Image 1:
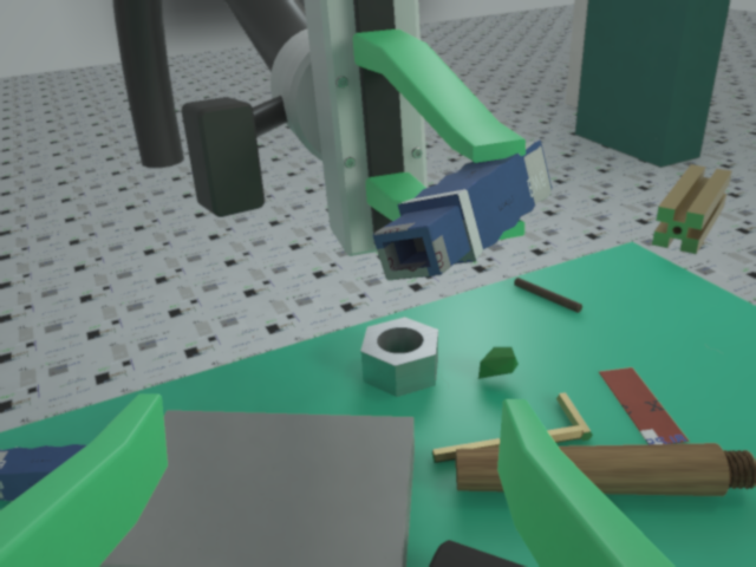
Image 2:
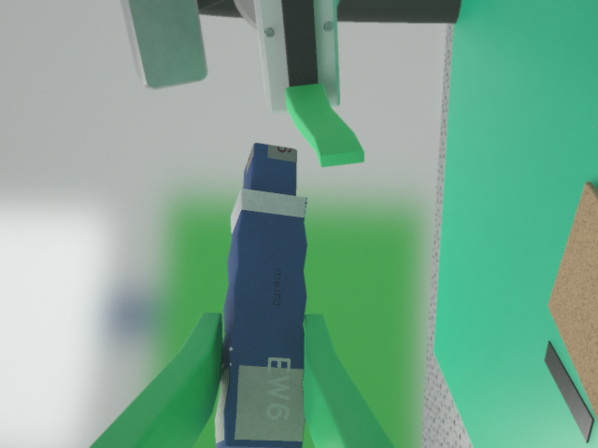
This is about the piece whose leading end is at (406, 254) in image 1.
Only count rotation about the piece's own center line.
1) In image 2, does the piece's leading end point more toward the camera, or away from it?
away
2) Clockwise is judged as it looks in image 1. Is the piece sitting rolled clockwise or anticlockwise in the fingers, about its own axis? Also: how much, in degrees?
anticlockwise, 15 deg
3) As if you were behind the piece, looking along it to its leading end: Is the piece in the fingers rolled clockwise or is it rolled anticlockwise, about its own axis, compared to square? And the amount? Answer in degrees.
clockwise, 15 deg
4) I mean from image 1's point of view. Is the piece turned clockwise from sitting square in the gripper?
no
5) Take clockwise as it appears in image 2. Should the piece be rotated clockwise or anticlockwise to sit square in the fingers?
anticlockwise
